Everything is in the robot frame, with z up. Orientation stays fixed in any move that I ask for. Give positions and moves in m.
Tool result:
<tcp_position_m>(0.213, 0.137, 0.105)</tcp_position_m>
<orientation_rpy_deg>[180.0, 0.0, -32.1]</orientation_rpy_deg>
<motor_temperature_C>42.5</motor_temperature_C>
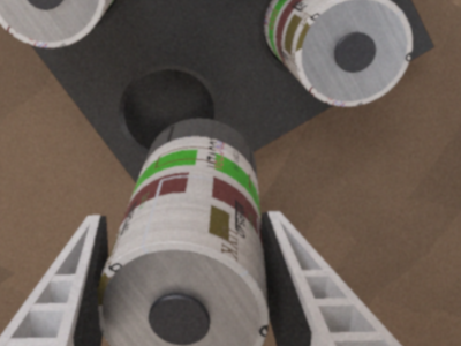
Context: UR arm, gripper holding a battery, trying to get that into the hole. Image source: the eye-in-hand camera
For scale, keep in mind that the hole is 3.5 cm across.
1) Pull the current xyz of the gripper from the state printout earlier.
(0.213, 0.137, 0.105)
